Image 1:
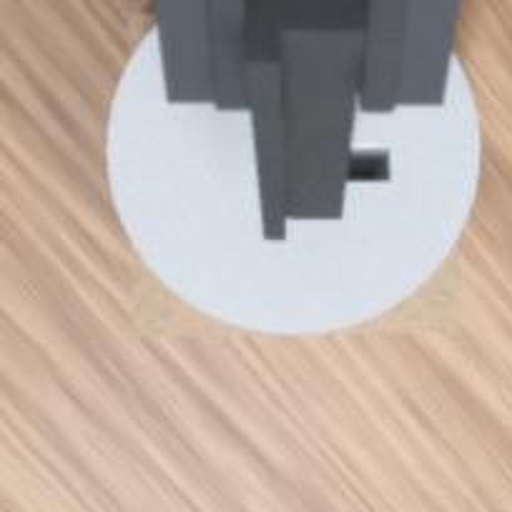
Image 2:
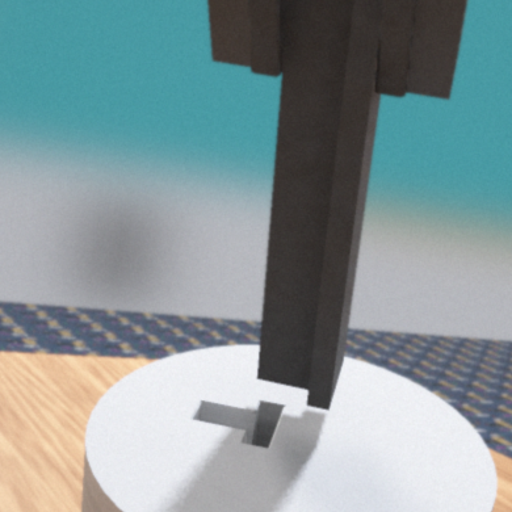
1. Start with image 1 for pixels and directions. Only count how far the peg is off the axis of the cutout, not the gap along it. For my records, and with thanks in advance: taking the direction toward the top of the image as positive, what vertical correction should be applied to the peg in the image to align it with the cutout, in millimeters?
+8.6 mm
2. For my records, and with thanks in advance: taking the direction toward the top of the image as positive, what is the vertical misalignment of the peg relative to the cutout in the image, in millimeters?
-8.6 mm
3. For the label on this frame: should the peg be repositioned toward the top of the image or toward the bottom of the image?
Top
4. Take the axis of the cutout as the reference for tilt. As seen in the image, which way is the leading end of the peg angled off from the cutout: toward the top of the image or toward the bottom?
bottom
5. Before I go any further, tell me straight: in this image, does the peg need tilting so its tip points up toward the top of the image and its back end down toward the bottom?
Yes
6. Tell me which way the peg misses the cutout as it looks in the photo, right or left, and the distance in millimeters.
Left, 9.5 millimeters
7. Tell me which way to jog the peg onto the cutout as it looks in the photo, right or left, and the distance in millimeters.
Right, 9.5 millimeters
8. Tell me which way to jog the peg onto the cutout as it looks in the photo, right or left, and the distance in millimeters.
Right, 9.5 millimeters
